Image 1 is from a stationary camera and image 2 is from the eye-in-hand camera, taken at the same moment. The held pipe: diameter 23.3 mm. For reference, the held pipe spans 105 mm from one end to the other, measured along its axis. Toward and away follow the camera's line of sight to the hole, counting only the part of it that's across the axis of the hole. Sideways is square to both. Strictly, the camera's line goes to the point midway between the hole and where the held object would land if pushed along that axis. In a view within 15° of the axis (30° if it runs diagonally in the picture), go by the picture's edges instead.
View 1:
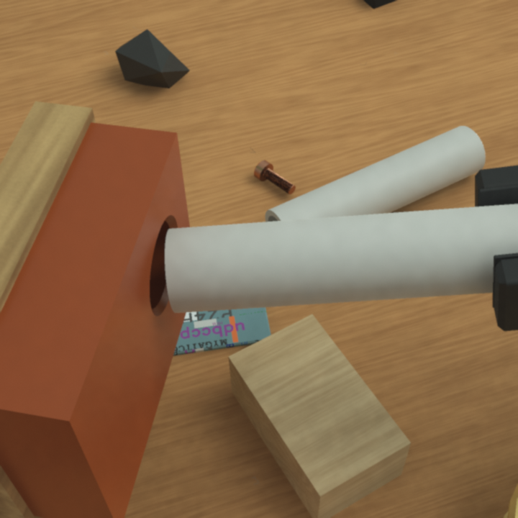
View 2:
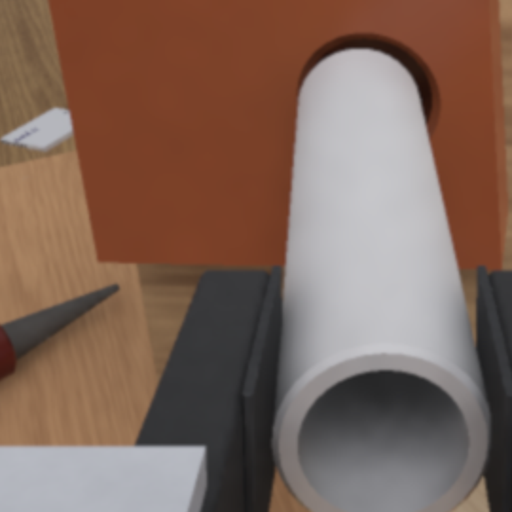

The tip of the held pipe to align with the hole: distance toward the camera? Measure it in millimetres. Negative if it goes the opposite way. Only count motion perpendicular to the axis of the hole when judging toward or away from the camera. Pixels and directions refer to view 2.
+0.6
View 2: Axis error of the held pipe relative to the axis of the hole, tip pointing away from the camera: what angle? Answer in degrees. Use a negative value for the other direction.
+8.8
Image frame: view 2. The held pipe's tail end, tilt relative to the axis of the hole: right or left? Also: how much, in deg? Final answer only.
right, 8.8°
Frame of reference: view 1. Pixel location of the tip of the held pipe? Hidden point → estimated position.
[173, 270]
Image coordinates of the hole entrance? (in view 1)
[164, 265]
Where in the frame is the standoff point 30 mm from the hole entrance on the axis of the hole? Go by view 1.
[271, 280]
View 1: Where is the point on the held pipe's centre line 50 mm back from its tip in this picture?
[354, 258]
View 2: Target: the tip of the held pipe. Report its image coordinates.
[359, 107]
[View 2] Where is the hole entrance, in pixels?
[368, 101]
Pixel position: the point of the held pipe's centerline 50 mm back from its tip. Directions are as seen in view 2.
[367, 219]
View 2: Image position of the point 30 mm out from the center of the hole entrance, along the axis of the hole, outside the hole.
[338, 173]
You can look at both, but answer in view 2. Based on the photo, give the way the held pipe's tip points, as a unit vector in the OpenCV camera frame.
[-0.04, -0.28, 0.96]
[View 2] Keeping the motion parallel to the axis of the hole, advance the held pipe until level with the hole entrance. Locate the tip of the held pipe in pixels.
[361, 101]
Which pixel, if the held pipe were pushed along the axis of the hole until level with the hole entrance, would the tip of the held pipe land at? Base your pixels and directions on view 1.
[163, 269]
